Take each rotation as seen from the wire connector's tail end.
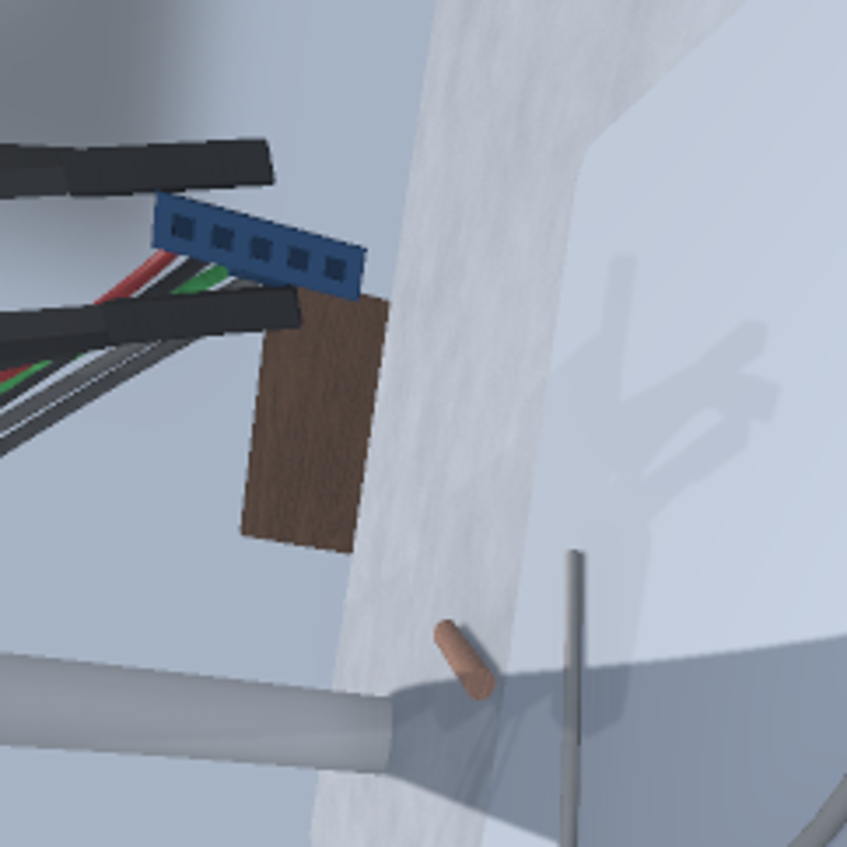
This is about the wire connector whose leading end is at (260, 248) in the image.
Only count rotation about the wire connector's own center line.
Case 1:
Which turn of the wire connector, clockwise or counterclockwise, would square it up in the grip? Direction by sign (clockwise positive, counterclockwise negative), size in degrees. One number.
19
